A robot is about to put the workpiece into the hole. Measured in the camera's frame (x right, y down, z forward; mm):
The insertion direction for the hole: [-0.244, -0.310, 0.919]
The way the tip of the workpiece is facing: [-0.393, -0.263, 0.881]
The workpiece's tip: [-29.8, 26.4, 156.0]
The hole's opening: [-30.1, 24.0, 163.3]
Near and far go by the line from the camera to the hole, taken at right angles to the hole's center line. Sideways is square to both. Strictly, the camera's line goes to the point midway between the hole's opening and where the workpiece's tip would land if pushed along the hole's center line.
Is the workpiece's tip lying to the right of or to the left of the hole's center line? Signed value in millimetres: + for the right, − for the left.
-2
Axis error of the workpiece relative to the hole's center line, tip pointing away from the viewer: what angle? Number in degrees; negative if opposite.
1.2
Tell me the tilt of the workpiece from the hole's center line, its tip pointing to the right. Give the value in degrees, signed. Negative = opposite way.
-9.2
